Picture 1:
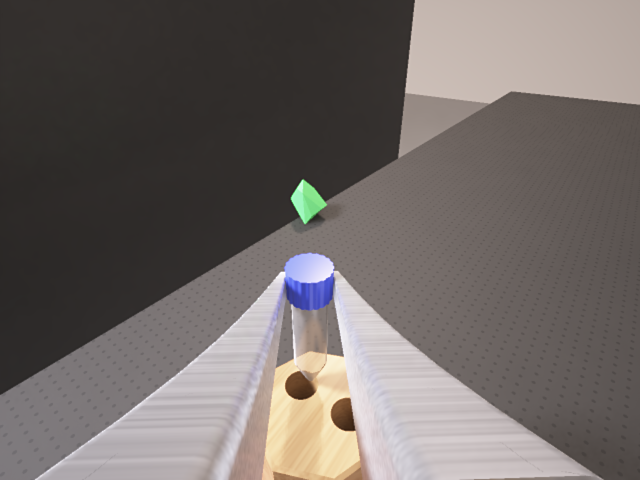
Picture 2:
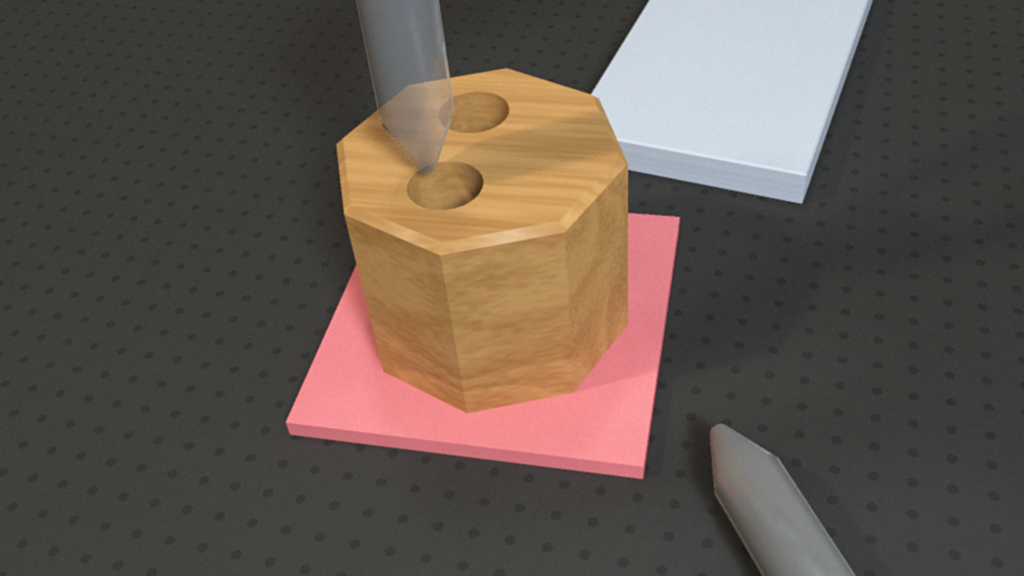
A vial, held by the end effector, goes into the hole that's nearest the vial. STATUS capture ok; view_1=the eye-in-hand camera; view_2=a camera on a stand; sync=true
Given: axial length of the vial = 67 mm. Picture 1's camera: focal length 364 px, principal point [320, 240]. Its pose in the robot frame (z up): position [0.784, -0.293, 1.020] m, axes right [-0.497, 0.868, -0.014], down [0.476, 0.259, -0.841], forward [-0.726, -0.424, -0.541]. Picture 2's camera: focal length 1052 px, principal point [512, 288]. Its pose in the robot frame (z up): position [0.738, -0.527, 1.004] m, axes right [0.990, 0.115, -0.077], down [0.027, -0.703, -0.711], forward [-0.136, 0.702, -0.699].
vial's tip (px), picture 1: [310, 377]
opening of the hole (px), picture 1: [301, 384]
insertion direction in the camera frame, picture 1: [0.01, 0.84, 0.54]
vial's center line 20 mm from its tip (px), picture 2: [412, 87]
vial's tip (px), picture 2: [426, 168]
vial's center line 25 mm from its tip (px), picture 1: [310, 342]
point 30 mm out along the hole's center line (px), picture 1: [298, 341]
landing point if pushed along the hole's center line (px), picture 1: [311, 380]
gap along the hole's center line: 2.2 mm
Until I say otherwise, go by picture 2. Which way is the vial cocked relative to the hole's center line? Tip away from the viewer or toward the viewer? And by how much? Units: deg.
1.1° toward
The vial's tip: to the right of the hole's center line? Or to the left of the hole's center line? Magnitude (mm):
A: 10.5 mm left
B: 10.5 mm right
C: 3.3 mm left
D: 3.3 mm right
C
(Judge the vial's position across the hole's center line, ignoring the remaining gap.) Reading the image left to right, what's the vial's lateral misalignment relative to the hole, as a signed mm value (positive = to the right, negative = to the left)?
-3.3 mm
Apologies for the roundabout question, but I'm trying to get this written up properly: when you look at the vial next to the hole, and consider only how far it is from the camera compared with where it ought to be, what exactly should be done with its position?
Move it closer to the camera
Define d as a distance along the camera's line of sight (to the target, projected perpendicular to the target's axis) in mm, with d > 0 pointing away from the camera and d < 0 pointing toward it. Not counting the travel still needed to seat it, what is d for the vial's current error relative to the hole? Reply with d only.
3.8
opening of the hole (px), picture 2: [445, 185]
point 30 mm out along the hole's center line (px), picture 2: [426, 62]
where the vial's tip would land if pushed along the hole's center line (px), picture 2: [427, 176]
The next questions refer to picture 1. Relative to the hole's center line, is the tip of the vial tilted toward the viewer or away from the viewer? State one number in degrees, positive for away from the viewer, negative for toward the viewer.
+0.2
